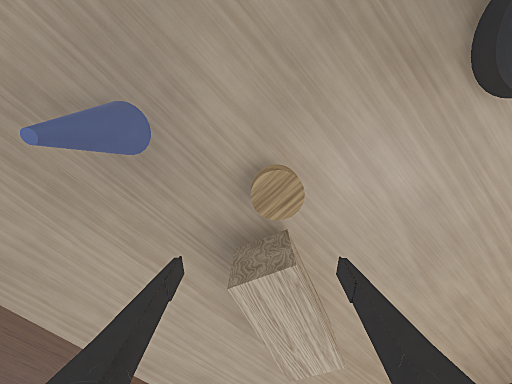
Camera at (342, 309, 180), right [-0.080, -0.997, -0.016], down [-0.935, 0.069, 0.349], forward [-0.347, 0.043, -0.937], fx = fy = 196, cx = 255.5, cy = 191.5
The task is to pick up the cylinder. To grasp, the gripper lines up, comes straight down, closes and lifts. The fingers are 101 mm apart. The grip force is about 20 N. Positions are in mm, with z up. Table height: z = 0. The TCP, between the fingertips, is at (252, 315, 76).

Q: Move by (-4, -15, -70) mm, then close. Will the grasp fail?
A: Yes

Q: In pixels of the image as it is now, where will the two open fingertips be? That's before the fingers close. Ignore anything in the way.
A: (224, 217) and (325, 218)

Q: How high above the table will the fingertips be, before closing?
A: 6 mm

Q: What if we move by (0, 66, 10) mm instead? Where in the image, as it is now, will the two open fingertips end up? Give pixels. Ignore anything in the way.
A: (73, 281) and (234, 282)

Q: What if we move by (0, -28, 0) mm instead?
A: (225, 262) and (381, 263)

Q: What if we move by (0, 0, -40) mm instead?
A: (200, 231) and (319, 232)

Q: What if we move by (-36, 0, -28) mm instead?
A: (203, 276) and (322, 277)

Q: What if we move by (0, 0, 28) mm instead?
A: (164, 301) and (357, 303)

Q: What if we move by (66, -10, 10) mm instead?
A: (168, 169) and (374, 168)
